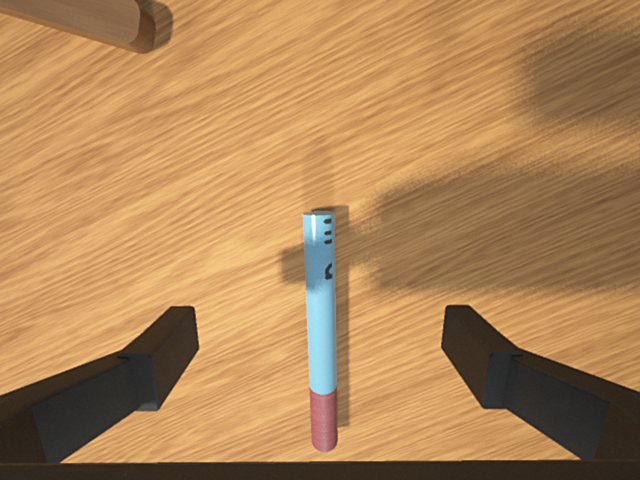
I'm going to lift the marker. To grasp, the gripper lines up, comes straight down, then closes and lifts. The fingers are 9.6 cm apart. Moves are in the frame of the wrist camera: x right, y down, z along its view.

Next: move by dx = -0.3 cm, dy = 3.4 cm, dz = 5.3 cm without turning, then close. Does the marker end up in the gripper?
Yes.
